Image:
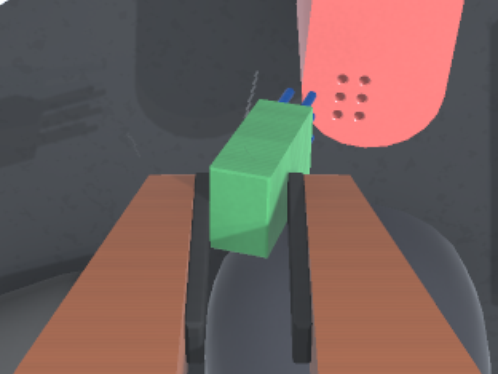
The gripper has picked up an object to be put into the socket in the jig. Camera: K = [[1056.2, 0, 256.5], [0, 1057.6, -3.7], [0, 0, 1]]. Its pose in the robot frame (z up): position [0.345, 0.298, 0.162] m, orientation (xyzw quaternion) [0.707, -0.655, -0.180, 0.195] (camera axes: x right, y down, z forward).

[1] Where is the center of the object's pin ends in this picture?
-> (300, 114)

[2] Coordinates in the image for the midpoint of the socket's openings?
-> (350, 98)

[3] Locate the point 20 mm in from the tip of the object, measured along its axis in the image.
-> (263, 172)

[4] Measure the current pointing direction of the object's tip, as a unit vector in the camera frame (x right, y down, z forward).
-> [0.28, -0.29, 0.91]

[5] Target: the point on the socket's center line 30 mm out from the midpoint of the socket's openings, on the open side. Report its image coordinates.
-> (367, 230)

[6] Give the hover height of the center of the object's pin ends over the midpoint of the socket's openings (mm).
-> 6.2

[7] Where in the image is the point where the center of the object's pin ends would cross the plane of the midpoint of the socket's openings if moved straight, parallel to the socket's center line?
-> (298, 90)

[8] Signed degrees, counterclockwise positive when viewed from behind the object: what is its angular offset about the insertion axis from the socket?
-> +4.4

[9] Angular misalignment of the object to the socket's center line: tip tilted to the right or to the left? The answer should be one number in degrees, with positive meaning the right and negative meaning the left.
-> 15.0

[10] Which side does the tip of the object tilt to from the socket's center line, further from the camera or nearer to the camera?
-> further

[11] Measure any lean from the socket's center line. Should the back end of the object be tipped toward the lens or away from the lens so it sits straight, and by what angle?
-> Away from the lens, 14.8°

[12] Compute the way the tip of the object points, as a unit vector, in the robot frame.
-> [-0.19, -0.30, -0.93]

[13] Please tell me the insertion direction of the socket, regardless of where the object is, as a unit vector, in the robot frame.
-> [0.00, 0.00, -1.00]

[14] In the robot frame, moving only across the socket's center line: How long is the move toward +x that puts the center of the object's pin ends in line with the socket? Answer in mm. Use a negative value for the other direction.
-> -0.8

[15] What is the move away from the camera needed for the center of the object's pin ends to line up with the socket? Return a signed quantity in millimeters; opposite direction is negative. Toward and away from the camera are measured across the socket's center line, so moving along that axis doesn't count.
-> 2.3

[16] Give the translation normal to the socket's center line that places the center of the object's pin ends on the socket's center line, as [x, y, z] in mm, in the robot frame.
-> [-0.8, -8.4, 0.0]
